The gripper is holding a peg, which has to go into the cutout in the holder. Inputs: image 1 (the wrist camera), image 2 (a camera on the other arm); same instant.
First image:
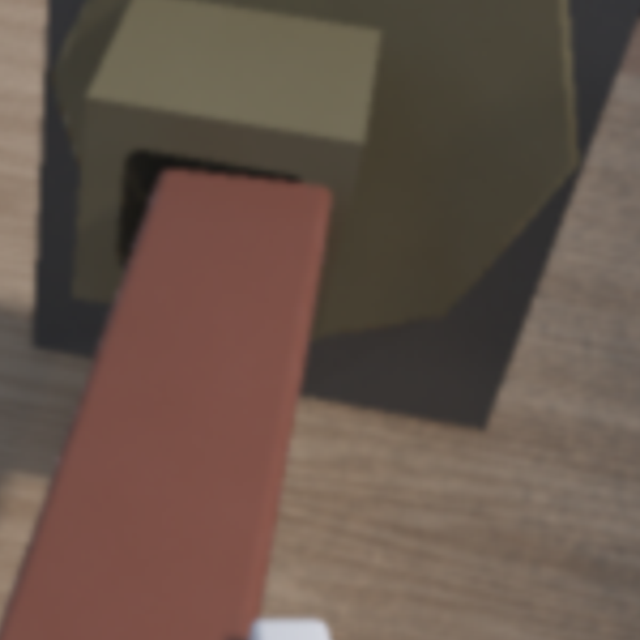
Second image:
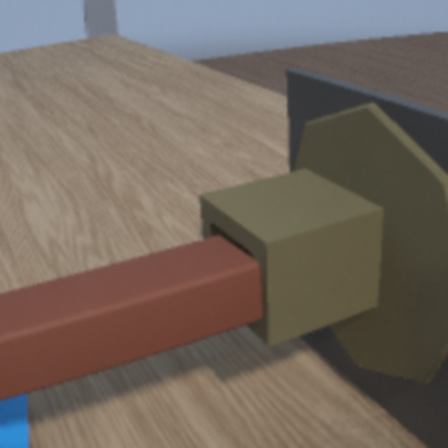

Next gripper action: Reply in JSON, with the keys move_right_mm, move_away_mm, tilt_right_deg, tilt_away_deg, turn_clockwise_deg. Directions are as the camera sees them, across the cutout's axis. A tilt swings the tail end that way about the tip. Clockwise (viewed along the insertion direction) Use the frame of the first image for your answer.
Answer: {"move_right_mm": -4.8, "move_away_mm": 0.2, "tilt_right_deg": 0, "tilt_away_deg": 0, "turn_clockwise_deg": 4}
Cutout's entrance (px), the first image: [207, 225]
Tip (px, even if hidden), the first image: [239, 233]
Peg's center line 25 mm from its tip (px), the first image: [215, 329]
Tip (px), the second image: [240, 275]
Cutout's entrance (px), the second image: [232, 267]
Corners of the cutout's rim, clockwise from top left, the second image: [209, 220], [255, 255], [257, 318], [213, 278]
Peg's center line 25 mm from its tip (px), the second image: [155, 301]
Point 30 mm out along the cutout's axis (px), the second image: [131, 297]
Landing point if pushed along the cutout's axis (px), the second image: [240, 275]
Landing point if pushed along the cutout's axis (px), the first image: [240, 233]
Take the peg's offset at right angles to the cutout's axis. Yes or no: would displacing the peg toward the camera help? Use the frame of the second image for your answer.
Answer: No
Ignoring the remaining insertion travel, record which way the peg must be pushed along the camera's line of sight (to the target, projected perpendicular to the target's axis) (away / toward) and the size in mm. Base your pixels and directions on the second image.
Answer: Away, 3.9 mm
